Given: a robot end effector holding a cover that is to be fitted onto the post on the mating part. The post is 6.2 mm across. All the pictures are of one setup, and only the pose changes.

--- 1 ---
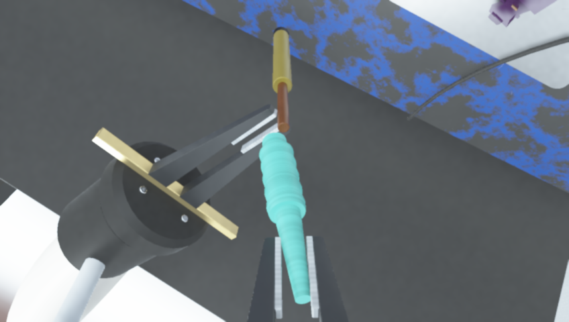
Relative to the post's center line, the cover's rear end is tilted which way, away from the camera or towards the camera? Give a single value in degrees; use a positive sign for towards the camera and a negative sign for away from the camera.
-6

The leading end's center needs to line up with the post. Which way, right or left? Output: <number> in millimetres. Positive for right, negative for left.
4.9

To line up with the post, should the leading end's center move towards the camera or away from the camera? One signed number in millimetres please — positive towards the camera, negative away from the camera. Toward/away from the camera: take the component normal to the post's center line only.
2.9

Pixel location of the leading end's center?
[274, 141]

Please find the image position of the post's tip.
[283, 128]

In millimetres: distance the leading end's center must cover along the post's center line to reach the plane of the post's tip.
8.3 mm

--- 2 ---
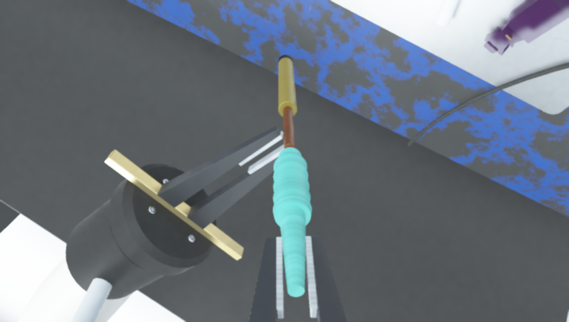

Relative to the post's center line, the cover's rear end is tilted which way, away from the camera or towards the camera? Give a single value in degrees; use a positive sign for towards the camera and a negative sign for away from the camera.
0

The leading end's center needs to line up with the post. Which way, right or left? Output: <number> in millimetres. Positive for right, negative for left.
0.0

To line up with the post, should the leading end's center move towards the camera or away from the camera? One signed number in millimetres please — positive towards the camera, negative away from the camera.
0.0

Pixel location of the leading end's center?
[289, 157]

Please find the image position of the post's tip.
[289, 149]

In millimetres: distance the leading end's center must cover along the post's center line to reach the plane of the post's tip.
8.6 mm

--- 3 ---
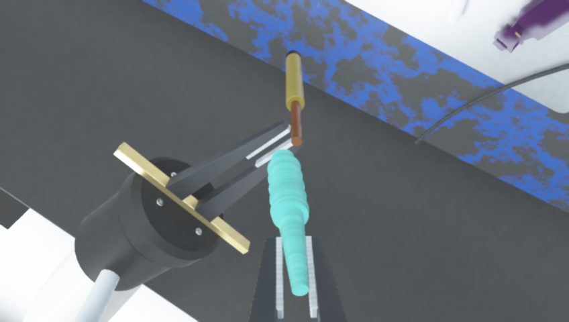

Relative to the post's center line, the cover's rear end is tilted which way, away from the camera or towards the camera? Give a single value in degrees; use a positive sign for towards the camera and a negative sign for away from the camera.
1

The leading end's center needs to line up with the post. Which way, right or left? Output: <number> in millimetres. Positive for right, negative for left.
7.7

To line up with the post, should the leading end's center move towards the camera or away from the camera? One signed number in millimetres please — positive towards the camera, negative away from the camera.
3.4

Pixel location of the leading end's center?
[282, 159]

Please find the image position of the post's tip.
[296, 142]

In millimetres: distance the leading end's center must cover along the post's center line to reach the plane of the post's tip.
11.7 mm

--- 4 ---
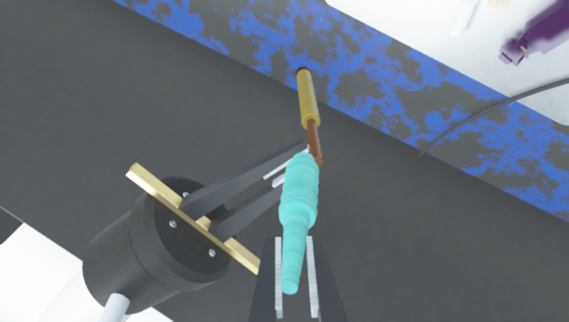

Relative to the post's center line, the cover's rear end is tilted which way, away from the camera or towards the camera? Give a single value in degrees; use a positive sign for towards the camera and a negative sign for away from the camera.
2

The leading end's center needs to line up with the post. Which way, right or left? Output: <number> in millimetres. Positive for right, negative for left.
7.2

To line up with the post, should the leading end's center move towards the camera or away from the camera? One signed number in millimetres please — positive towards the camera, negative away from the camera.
-2.4

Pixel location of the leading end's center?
[303, 162]

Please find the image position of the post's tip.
[317, 162]

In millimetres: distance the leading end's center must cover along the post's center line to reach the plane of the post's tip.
1.6 mm

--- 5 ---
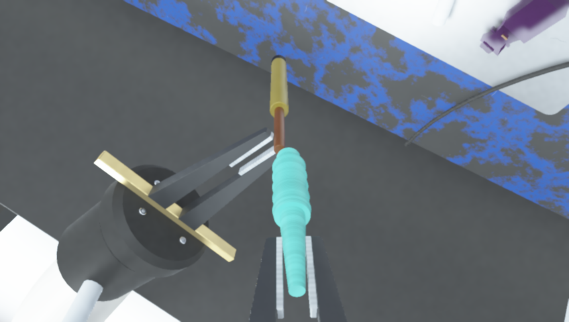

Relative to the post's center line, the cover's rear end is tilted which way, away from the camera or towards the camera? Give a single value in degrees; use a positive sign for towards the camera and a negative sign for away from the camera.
0

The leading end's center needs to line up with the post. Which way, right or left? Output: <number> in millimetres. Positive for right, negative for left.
-4.7

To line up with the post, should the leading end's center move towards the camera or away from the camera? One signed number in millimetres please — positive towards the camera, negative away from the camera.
0.7

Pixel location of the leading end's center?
[288, 157]

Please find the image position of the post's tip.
[279, 150]

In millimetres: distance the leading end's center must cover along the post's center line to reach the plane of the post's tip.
6.4 mm

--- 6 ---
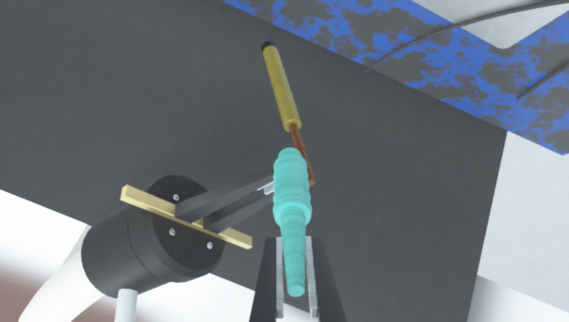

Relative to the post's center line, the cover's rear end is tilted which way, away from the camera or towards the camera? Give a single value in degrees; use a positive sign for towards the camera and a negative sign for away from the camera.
19

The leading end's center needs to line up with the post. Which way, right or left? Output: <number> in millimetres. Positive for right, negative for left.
6.9

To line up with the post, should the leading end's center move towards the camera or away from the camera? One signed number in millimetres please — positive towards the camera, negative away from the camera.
-31.0

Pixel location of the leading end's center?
[289, 157]

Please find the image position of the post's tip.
[310, 183]

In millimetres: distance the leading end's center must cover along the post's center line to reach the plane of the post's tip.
2.3 mm

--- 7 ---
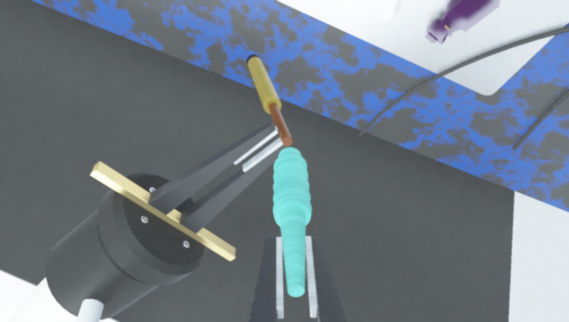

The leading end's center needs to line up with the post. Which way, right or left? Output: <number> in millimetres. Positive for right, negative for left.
2.1

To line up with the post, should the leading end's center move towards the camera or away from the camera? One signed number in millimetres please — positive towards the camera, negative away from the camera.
-0.8

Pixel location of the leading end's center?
[289, 157]

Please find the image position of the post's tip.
[287, 142]

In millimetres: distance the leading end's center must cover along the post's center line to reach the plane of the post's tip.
16.0 mm
